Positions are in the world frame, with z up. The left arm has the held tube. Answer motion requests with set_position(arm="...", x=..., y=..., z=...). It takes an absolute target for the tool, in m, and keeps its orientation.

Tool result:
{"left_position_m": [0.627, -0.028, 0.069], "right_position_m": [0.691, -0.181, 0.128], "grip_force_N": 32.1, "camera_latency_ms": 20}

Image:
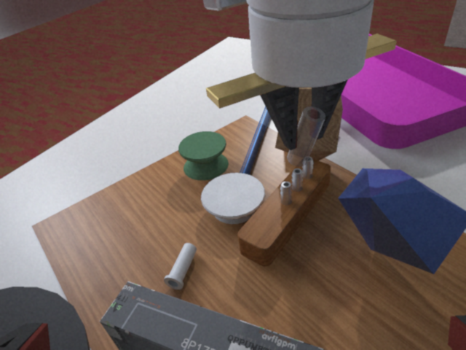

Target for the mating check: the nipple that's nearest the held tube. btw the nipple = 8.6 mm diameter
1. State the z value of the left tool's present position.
0.069
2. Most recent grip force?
32.1 N
